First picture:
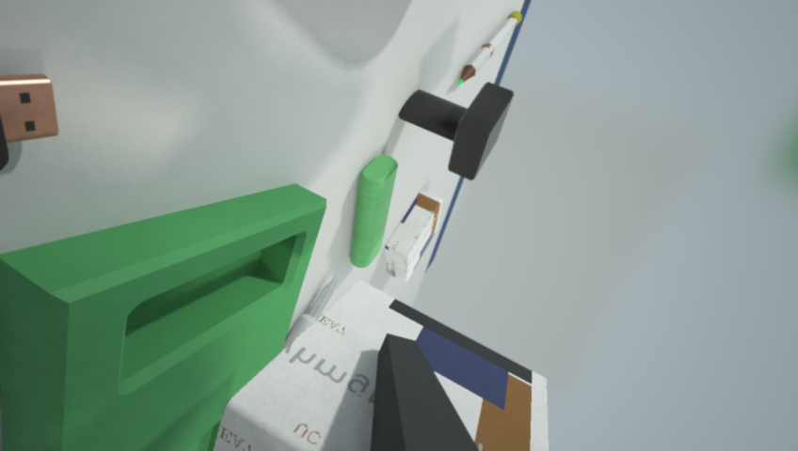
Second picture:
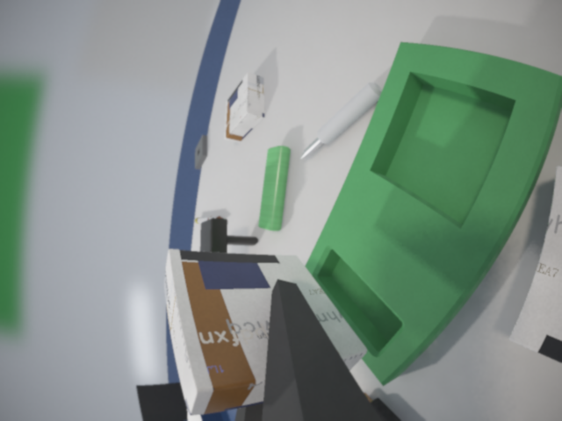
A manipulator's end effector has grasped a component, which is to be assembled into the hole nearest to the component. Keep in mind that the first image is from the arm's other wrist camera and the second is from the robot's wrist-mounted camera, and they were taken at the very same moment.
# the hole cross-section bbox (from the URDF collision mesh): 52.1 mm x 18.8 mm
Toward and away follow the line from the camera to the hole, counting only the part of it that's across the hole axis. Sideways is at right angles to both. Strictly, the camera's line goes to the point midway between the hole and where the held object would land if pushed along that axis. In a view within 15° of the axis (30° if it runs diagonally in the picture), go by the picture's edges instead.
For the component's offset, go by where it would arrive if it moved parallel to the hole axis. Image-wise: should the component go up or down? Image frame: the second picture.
Up
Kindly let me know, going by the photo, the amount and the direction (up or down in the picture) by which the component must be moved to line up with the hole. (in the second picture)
Up, 3 mm
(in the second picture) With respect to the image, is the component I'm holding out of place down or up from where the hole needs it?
down
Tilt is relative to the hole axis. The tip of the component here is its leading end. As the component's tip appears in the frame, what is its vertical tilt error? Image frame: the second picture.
Tip tilted down
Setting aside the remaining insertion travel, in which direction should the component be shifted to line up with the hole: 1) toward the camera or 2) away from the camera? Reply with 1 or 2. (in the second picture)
2
